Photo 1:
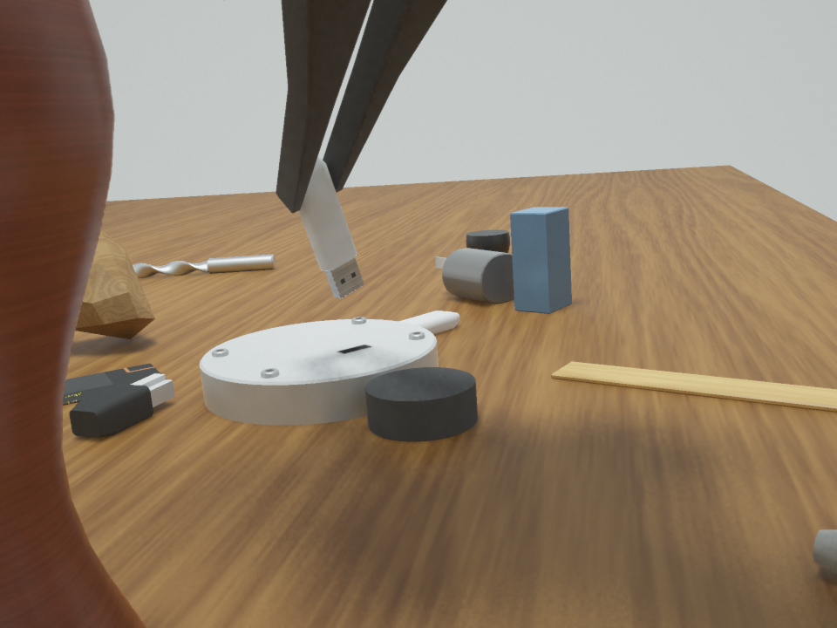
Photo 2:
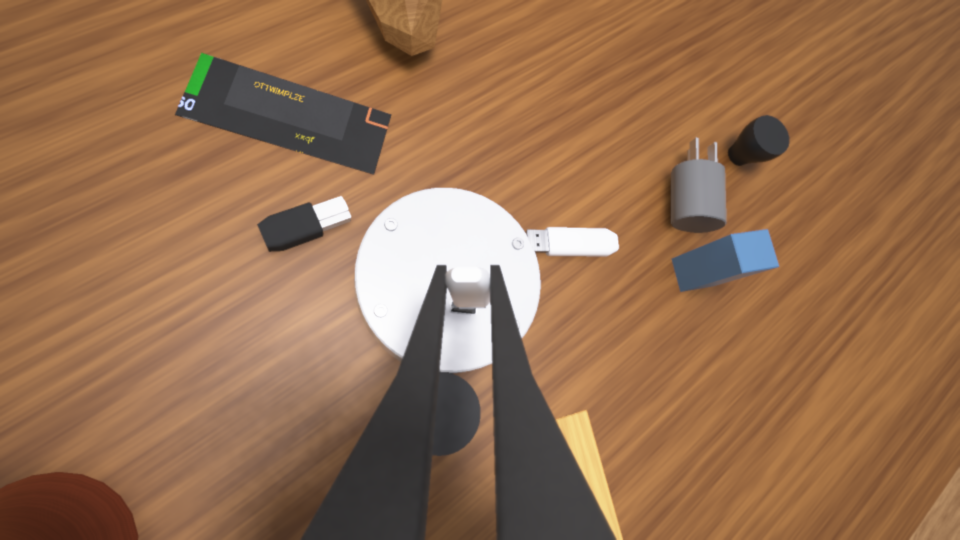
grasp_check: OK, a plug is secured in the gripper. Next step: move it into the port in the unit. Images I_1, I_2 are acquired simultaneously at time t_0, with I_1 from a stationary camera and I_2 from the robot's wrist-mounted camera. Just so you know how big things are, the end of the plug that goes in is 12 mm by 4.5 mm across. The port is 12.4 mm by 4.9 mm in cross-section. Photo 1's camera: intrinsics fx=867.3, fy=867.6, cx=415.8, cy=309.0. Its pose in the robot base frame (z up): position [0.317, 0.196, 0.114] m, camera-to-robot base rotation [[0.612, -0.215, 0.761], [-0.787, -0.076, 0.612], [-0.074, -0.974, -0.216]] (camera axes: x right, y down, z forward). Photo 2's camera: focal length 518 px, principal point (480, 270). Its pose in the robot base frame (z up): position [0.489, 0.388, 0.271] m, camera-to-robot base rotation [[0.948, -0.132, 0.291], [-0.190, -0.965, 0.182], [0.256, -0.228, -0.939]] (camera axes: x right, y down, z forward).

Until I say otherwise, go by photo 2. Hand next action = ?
Swing the plug's rear end 16 deg right, pivoting on its tip. Twist it 4 deg clockwise, as seen from its rear end. Move the plug 1 mm right and 2 mm up in the image. Then guide it straight in.
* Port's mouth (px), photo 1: (354, 349)
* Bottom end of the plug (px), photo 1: (349, 291)
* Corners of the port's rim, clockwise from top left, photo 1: (337, 351), (364, 344), (371, 346), (344, 353)
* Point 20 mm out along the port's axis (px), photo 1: (349, 298)
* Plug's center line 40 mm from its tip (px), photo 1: (313, 192)
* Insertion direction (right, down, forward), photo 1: [0.07, 0.97, 0.22]
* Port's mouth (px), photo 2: (463, 307)
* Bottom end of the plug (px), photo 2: (472, 303)
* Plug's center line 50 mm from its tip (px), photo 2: (467, 277)
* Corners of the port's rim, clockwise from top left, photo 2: (451, 301), (476, 304), (475, 314), (450, 311)
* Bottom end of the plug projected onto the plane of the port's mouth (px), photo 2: (461, 311)
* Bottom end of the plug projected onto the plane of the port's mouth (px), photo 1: (355, 350)
